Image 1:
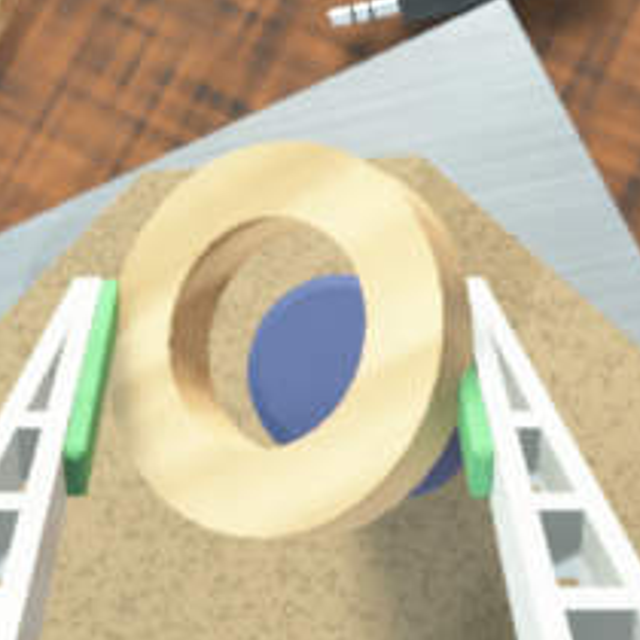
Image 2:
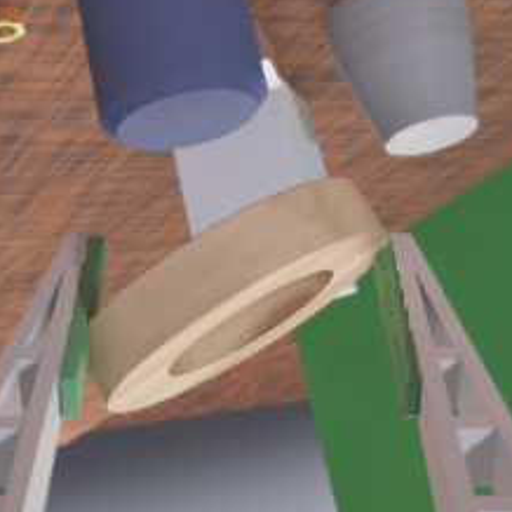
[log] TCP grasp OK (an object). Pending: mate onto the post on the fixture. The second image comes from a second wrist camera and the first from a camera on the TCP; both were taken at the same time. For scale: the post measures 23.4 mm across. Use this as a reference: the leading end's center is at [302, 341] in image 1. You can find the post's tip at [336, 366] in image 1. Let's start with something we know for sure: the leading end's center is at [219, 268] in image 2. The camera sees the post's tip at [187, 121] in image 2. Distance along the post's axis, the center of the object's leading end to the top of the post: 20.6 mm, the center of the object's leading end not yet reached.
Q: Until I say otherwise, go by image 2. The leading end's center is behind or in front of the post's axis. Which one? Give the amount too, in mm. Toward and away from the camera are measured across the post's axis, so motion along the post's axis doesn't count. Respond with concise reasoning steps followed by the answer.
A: Image 2: leading end at [219, 268], post at [187, 121]
Image 1: leading end at [302, 341], post at [336, 366]
Let g be the gap along the axis, d the offset away from image 2's camera, and s the offset to the right in image 2
s ≈ 0.0 mm
In image 2 it looks 19.1 mm out along the axis: 0.93 g + 0.37 d = 19.1
In image 1 it looks 0.2 mm across the axis (down is positive): -0.76 d + 0.65 s = 0.2
Solving: g = 20.6 mm, d = -0.3 mm
Final answer: 0.3 mm in front
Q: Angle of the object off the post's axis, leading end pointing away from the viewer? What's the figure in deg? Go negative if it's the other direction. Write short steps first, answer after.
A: If it were straight, the object would be seen about 75° from end-on
It's seen about 77° from end-on
Its tail end leans 77 - 75 = 2° away from the viewer, so its leading end points toward the viewer
Final answer: -2
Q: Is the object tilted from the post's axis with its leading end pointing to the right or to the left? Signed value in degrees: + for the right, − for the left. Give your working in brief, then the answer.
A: Leading end at [219, 268]
10 mm back along its center line: [260, 337]
If it were straight, that would be at [237, 346]
The difference has a component of 24.6 px to the right
At about 8.09 px/mm, that's 24.6 / 8.09 = 3.0 mm
Its tail end leans asin(3.0 / 10) = 17° that way, so its leading end points to the left
Final answer: -17
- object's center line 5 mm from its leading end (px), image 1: [278, 334]
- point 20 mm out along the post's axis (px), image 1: [303, 340]
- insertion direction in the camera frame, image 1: [0.22, 0.37, 0.90]
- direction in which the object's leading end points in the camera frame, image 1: [0.51, 0.33, 0.80]
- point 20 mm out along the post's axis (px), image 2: [218, 263]
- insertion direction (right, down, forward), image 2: [-0.22, -0.87, 0.45]
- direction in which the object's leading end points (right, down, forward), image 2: [-0.51, -0.77, 0.39]
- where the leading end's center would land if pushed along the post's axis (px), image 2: [187, 120]
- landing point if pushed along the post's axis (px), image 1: [336, 368]
